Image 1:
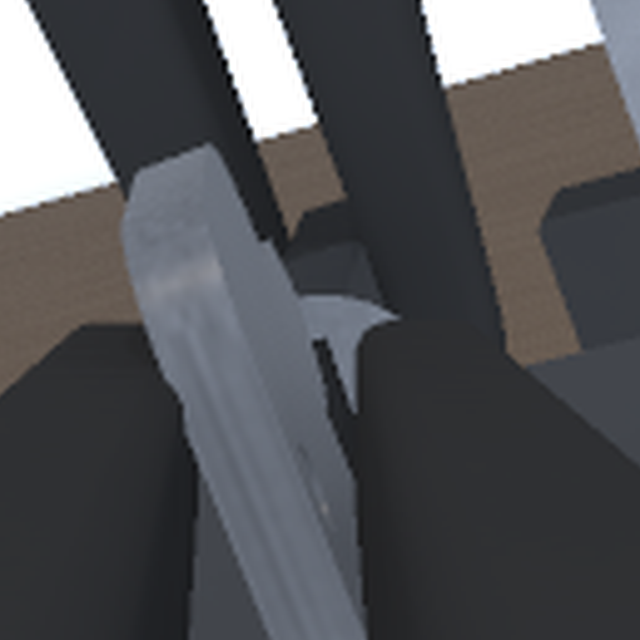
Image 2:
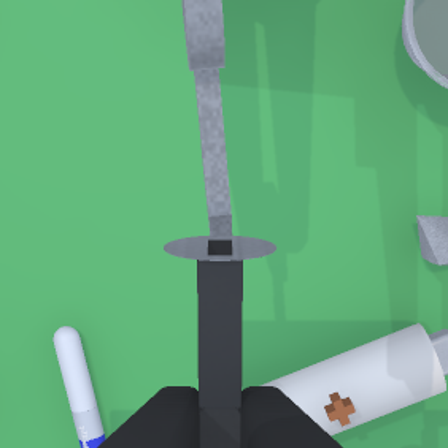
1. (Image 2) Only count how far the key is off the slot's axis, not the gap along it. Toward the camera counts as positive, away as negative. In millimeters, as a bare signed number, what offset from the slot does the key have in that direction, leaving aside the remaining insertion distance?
7.7

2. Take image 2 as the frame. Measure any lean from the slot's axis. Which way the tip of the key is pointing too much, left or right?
It points too much to the right.

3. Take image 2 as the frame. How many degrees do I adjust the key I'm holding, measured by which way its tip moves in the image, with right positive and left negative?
-5.3°
